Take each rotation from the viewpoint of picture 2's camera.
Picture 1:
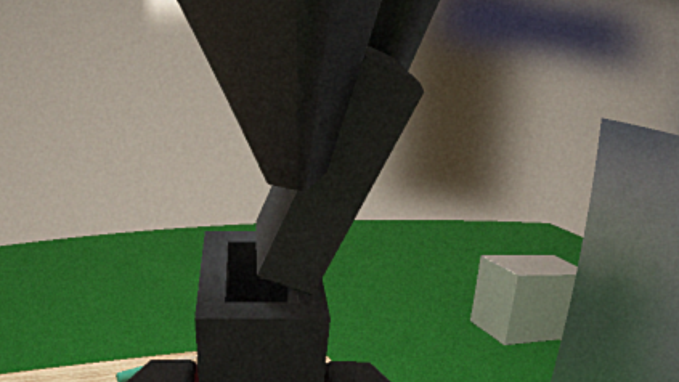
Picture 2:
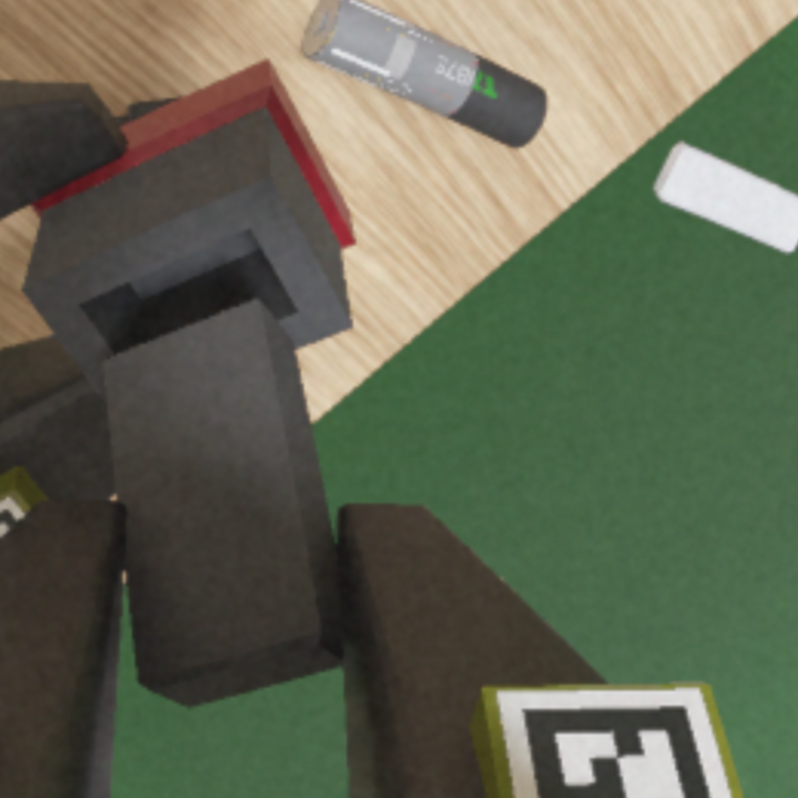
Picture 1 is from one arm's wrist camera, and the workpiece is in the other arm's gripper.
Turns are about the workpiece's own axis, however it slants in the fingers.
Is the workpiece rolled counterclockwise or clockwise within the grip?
counterclockwise
